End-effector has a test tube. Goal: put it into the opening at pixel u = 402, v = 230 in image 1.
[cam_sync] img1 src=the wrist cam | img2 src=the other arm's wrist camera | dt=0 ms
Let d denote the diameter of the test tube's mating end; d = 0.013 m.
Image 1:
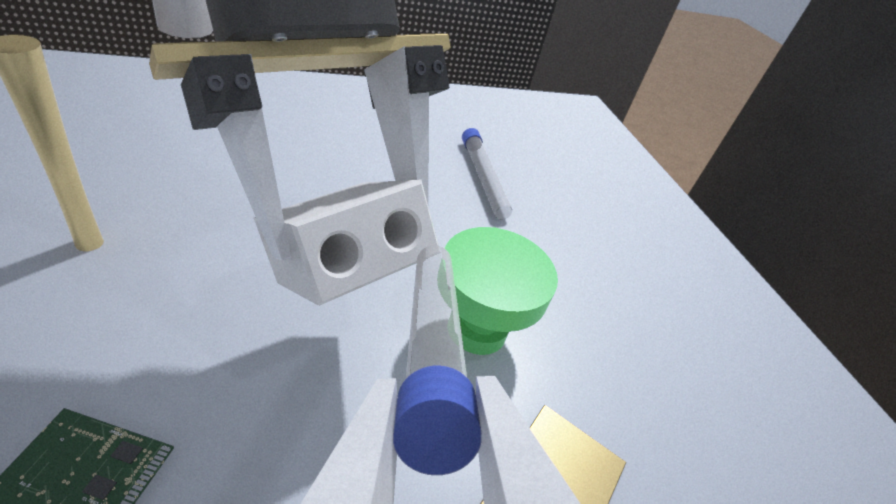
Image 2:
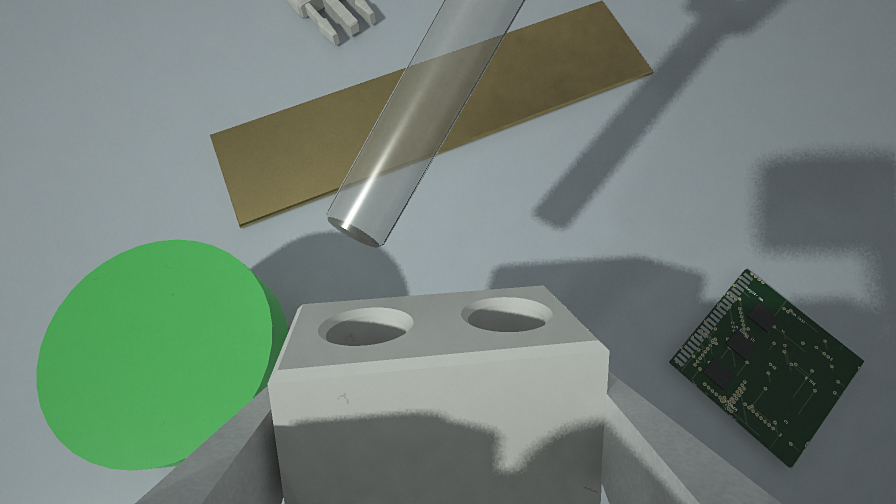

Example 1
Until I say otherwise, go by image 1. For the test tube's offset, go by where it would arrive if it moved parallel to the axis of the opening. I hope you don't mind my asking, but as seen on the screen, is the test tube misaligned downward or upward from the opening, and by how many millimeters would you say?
Downward, 9.7 mm

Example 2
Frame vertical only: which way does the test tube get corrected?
Toward the top
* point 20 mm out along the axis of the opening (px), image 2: (357, 218)
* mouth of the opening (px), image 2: (366, 324)
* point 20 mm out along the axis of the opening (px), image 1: (429, 233)
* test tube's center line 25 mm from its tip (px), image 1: (434, 284)
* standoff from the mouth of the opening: 15.0 mm

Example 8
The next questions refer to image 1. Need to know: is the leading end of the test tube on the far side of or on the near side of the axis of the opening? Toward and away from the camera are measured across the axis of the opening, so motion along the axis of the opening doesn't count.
far side

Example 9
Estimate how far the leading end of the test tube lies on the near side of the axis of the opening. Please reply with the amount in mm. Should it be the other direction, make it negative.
-7.1
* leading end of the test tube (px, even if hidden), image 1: (434, 261)
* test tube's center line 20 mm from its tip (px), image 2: (403, 143)
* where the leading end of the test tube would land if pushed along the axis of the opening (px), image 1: (414, 257)

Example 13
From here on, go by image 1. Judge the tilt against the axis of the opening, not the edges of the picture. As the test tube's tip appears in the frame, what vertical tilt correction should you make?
Tip tilted down

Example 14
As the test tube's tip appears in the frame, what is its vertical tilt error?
Tip tilted up
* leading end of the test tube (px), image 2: (353, 232)

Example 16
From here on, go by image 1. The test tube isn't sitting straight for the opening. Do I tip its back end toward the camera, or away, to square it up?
Away

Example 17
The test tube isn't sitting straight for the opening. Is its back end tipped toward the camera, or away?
Toward
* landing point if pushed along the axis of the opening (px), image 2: (359, 302)
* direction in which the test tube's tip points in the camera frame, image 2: [-0.51, 0.85, 0.14]
